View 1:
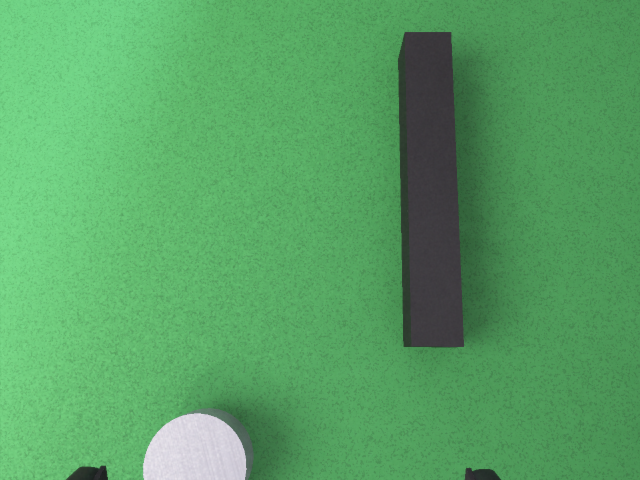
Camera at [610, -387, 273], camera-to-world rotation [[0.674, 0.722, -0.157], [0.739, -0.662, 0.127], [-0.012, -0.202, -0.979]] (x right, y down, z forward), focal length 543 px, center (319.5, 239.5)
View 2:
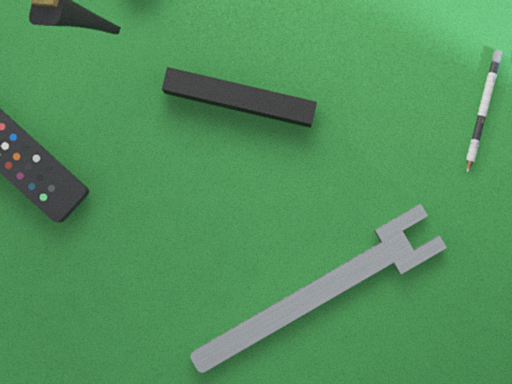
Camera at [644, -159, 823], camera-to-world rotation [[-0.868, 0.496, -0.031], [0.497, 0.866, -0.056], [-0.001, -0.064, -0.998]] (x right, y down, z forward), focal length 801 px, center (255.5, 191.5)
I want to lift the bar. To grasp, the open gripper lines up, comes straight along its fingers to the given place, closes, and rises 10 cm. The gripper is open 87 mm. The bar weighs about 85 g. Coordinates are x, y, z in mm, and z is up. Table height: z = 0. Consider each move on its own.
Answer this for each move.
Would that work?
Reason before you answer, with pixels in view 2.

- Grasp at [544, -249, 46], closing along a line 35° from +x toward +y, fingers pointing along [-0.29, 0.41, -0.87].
Open fingertips: [280, 152] and [317, 72]
Their height above the table: 46 mm
Way in: clear.
Between the pads: nothing. They close 21 mm short of it.
Answer: No

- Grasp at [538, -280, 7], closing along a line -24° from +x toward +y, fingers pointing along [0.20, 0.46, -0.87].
Open fingertips: [245, 94] and [329, 85]
Their height above the table: 7 mm
Way in: a finger hits the bar at [239, 83].
Answer: No

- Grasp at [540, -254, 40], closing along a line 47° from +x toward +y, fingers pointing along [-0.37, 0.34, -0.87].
Open fingertips: [290, 149] and [309, 63]
Their height above the table: 40 mm
Way in: clear.
Between the pads: nothing. They close 14 mm short of it.
Answer: No

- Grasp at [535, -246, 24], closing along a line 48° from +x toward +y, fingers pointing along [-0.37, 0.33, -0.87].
Open fingertips: [299, 156] and [316, 72]
Their height above the table: 24 mm
Way in: clear.
The fingers overlap it by 5 mm from their tips.
Width at the pads: 23 mm
Once gripped, the pads press on it head-on.
Weight: about 85 g
Center of mass: [239, 97]
The pads can hold that.
Answer: Yes

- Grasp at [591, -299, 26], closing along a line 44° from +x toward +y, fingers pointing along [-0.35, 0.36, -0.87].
Open fingertips: [220, 137] and [244, 54]
Their height above the table: 26 mm
Way in: clear.
The fingers overlap it by 2 mm from their tips.
Width at the pads: 23 mm
Once gripped, the pads press on it about 5° from head-on.
Weight: about 85 g
Center of mass: [239, 97]
The pads can hold that.
Answer: Yes

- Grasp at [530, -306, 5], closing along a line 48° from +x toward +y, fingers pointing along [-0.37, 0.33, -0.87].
Open fingertips: [273, 105] and [290, 24]
Their height above the table: 5 mm
Way in: a finger hits the bar at [257, 99].
Answer: No
